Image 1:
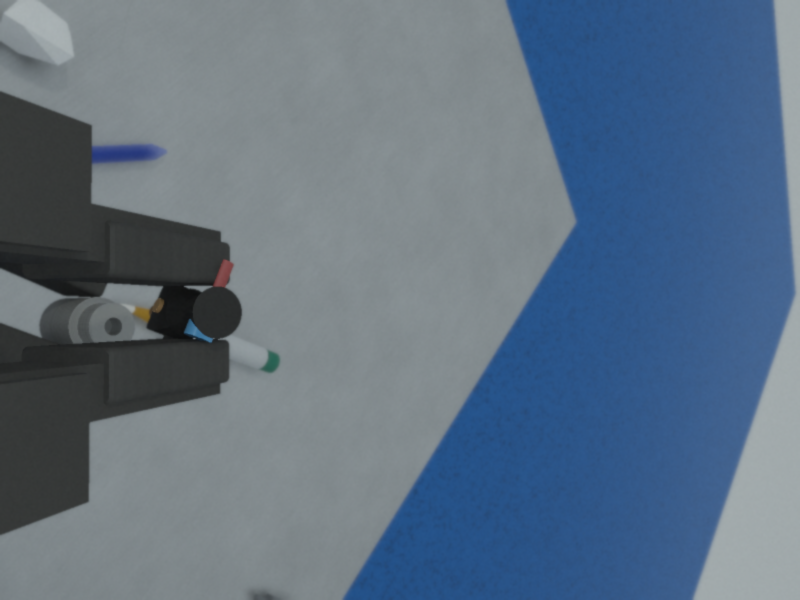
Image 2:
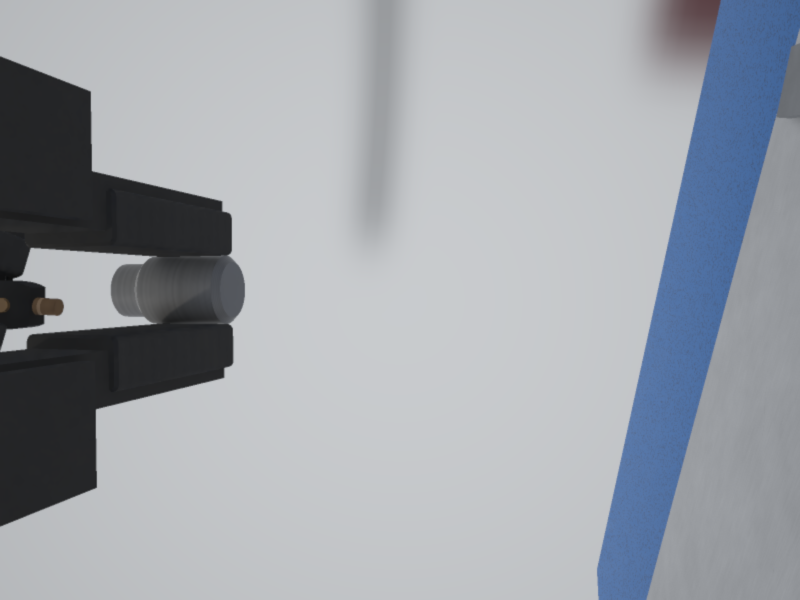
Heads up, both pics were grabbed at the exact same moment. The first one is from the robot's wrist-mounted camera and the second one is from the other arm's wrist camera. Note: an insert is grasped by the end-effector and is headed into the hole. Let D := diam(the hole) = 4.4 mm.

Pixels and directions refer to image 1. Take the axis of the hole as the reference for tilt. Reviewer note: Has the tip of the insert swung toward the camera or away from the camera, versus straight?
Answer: The tip has swung 10° away from the camera.

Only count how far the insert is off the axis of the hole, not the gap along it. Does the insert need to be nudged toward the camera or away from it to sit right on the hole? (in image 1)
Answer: Toward it

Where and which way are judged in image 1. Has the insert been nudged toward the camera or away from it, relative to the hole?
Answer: Away from it

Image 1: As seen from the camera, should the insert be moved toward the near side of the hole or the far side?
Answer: near

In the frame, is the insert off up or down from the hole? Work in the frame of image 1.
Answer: up

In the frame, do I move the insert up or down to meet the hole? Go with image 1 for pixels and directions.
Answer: down

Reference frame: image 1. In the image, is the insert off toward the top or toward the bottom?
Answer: Top
